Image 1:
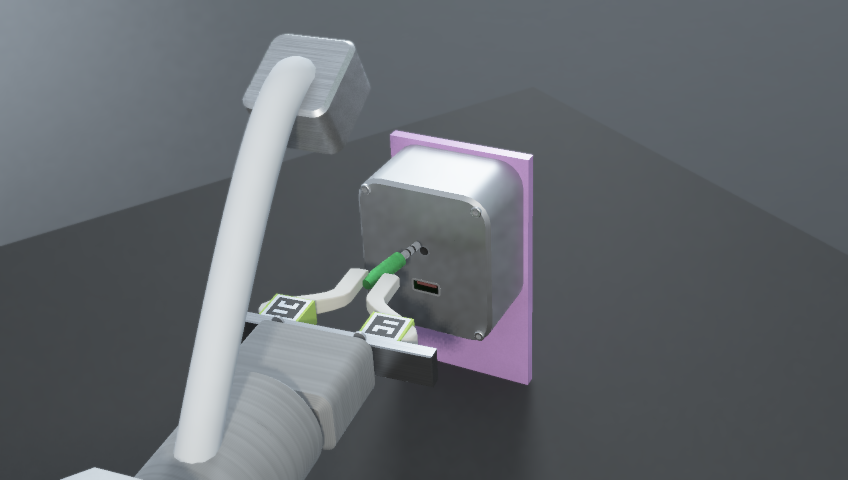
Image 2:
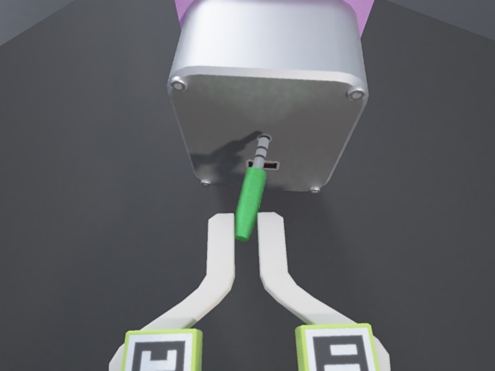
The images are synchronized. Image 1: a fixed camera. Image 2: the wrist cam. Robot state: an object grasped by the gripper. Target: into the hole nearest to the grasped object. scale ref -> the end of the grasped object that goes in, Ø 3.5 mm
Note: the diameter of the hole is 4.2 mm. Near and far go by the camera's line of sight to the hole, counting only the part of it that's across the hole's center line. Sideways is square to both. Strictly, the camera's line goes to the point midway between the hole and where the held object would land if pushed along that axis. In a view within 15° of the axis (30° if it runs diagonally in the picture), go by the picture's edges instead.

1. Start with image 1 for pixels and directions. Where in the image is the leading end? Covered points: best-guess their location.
(418, 244)

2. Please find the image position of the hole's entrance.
(424, 251)

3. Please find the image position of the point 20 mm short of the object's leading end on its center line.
(390, 265)

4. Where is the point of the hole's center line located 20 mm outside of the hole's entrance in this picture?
(402, 273)

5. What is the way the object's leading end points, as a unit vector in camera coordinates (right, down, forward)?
[0.57, -0.44, 0.69]

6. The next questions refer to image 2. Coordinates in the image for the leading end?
(264, 139)

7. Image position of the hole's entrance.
(264, 138)

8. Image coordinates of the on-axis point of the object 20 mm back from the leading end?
(252, 188)

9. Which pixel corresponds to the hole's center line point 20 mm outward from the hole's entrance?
(261, 185)

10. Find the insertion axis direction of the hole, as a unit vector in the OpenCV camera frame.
[0.07, -0.88, 0.46]

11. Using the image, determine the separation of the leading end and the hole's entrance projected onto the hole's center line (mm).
4.8 mm

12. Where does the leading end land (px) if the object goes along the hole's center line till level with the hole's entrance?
(265, 128)

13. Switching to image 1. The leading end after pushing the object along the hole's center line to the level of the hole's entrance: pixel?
(423, 239)

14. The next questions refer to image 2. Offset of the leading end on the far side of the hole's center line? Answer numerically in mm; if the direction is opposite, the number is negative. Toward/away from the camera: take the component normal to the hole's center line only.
-6.0

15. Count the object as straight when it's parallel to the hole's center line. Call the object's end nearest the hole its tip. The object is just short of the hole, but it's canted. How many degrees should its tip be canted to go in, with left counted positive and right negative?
+8°

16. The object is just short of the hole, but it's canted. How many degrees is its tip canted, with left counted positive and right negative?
-8°

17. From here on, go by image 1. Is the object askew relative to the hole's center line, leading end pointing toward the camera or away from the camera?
toward

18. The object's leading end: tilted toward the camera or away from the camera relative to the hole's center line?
toward
